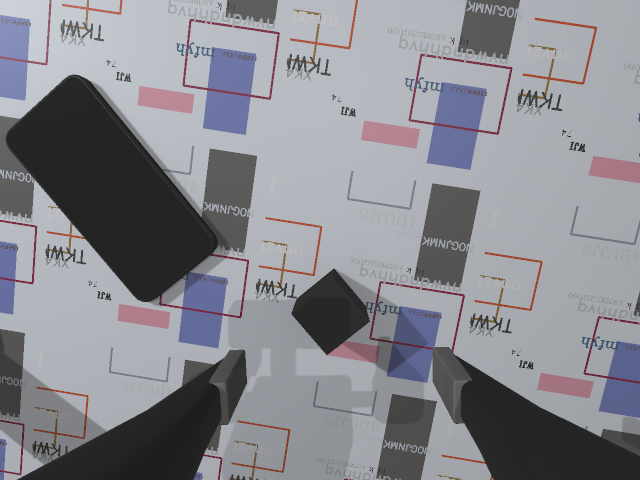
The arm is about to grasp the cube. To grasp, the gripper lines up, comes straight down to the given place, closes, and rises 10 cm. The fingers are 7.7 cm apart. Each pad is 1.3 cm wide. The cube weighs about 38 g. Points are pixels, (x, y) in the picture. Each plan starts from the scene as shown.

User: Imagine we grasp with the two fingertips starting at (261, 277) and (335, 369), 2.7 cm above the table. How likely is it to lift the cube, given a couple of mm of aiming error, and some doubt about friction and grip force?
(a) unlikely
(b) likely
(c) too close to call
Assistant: b

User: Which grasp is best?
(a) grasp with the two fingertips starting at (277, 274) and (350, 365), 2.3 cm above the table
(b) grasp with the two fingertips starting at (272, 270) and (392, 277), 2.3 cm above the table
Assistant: (a)

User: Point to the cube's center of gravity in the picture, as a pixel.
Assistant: (330, 309)

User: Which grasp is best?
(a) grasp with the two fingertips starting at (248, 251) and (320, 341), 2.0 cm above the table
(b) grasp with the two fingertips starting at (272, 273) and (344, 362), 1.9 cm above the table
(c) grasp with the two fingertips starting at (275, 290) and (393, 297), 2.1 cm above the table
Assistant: (b)

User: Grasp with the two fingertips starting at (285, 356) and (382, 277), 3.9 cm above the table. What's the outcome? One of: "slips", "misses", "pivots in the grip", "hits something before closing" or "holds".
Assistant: misses

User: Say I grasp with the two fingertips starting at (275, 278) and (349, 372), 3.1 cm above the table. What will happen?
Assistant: It's held firmly, and lifts cleanly.

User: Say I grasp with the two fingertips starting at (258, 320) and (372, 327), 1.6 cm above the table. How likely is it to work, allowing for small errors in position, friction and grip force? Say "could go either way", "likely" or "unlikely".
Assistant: unlikely

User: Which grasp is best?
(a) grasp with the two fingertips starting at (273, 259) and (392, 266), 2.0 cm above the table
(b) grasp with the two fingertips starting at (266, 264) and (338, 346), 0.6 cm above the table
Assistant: (b)

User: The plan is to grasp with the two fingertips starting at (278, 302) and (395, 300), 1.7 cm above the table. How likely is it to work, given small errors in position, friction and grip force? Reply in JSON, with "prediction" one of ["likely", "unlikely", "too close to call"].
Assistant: {"prediction": "likely"}
